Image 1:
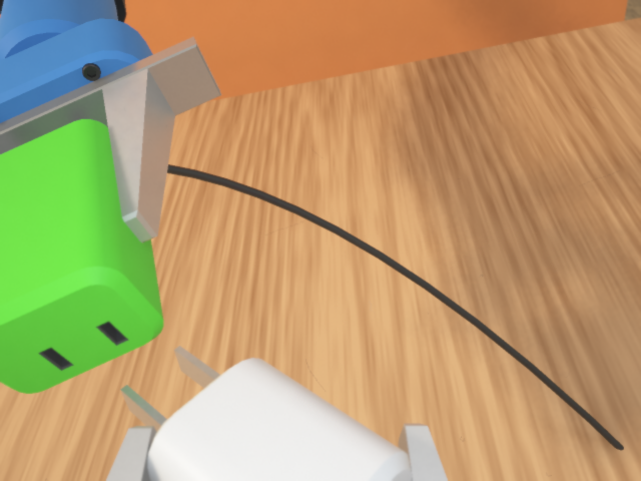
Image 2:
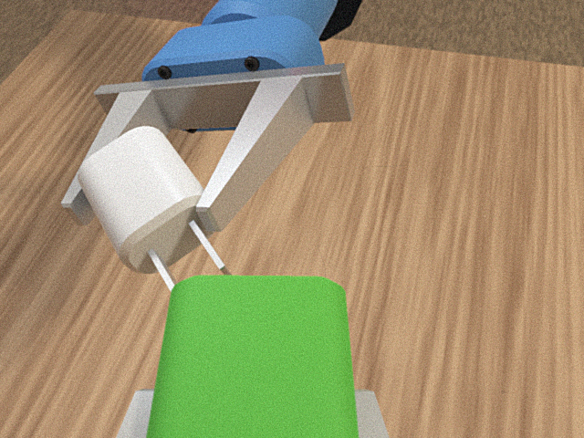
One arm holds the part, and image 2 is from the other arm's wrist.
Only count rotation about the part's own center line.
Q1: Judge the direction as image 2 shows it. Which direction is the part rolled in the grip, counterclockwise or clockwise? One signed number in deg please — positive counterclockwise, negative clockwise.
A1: -9
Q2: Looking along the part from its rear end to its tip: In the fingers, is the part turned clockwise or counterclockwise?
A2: counterclockwise
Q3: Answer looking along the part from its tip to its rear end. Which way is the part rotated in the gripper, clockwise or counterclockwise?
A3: clockwise
